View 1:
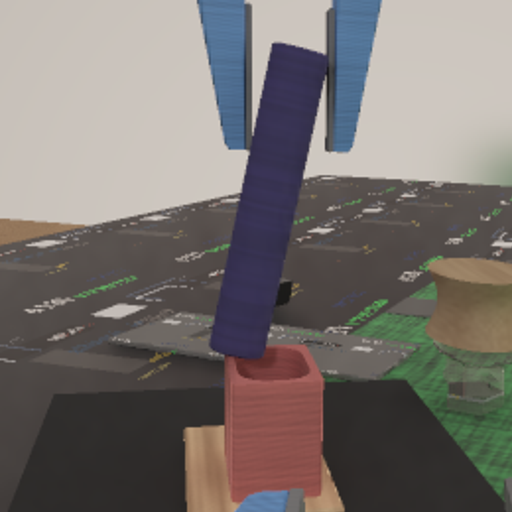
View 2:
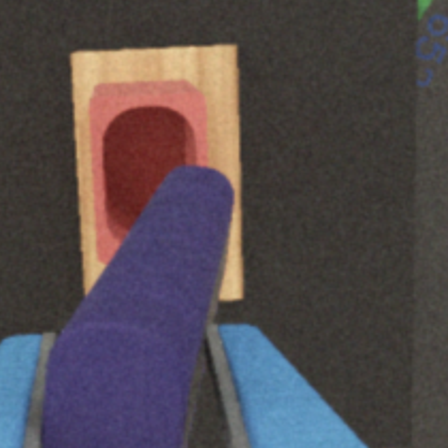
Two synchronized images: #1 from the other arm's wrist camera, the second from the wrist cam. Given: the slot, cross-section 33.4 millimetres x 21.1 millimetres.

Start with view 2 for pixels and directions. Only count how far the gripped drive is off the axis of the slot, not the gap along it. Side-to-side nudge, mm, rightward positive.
-9.5 mm
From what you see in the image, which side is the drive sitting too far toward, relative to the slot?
The right
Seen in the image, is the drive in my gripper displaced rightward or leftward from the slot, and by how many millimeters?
Rightward, 9.5 mm
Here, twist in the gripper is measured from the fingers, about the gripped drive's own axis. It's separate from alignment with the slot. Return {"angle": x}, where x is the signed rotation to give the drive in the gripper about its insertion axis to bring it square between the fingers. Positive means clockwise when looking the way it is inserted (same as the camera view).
{"angle": -8}
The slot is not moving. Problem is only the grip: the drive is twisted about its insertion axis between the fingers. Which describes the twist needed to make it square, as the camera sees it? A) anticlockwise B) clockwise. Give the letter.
A
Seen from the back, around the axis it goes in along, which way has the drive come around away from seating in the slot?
Clockwise
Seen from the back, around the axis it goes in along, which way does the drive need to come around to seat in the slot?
Counterclockwise
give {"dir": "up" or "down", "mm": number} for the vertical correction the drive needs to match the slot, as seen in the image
{"dir": "up", "mm": 10.4}
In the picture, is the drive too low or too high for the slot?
It's too low in the picture.
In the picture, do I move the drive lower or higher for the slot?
Move it higher in the picture.
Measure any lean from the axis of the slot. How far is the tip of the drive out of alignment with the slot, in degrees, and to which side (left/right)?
12 degrees, right
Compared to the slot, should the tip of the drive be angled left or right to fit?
Left.
